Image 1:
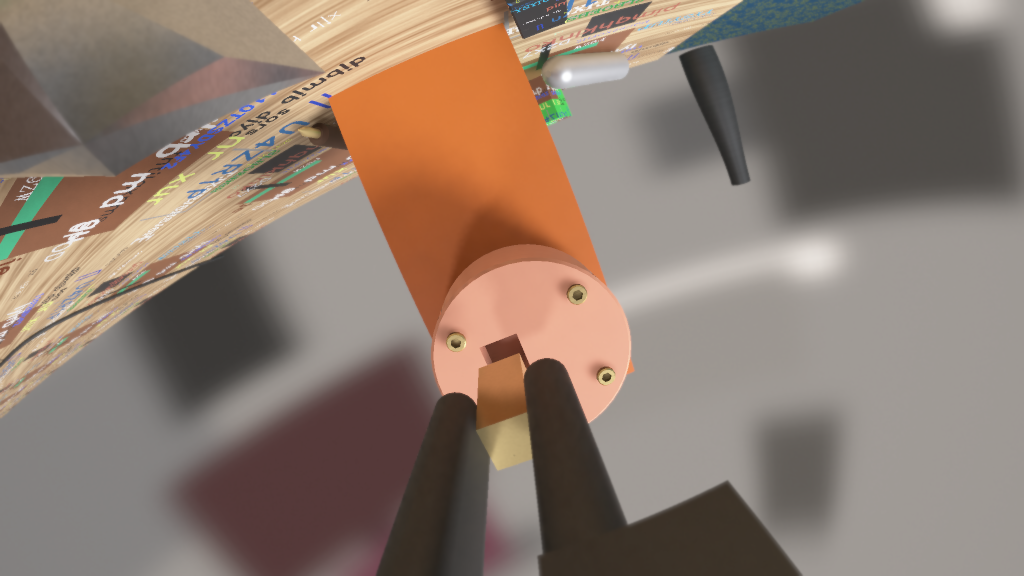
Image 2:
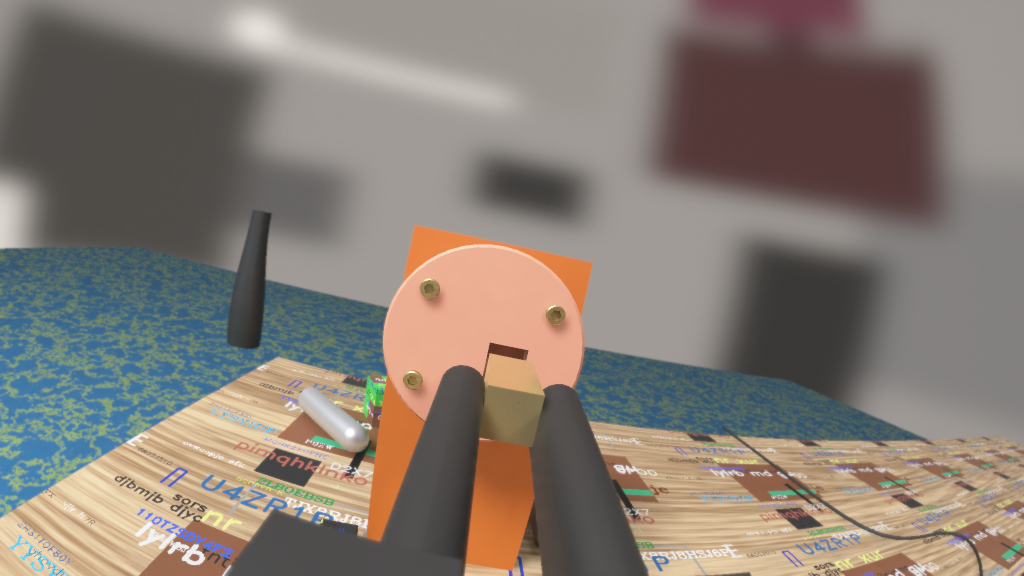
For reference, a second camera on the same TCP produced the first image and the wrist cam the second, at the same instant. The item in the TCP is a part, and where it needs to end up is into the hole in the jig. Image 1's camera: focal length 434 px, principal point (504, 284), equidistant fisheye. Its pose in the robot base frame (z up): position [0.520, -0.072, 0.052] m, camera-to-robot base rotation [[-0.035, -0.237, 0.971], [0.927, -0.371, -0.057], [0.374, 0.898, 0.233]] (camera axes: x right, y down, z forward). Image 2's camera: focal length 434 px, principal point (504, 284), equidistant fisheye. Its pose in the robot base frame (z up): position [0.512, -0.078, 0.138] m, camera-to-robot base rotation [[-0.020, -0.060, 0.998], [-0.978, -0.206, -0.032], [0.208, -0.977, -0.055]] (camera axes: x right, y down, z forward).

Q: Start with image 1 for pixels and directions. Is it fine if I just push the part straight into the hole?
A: Yes. It's lined up and straight, so slide it straight in.
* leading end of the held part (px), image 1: (507, 378)
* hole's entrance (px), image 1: (505, 357)
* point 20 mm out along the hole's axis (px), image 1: (507, 385)
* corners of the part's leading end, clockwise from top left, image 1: (478, 368), (519, 352), (534, 388), (495, 403)
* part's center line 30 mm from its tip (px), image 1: (512, 437)
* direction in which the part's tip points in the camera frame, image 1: [-0.04, -0.24, 0.97]
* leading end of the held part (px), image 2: (506, 378)
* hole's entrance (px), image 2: (505, 365)
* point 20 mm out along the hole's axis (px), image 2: (506, 382)
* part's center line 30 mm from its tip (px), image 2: (510, 413)
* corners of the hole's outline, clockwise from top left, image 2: (489, 342), (528, 350), (520, 387), (481, 379)
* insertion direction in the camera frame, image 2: [-0.02, -0.06, 1.00]
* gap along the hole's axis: 15.4 mm
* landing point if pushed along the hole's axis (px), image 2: (505, 365)
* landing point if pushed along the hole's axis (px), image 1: (505, 357)
